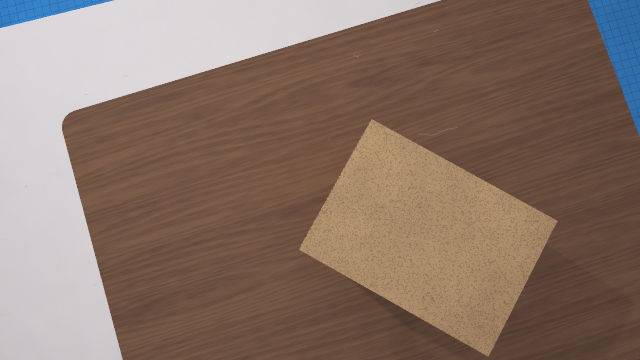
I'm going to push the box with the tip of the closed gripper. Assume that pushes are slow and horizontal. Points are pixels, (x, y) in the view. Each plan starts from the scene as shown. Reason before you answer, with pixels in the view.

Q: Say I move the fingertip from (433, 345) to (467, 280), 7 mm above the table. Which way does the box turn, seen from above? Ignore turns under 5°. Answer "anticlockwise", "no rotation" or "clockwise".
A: Center of mass: (415, 232)
Looking along the push, its line passes 59 mm right of the center of mass.
Pushing on the right turns it counterclockwise.
Answer: anticlockwise

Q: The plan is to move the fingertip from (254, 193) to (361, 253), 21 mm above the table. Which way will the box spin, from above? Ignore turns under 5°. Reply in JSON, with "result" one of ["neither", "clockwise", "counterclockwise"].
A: Center of mass: (415, 232)
Looking along the push, its line passes 33 mm right of the center of mass.
Pushing on the right turns it counterclockwise.
Answer: {"result": "counterclockwise"}
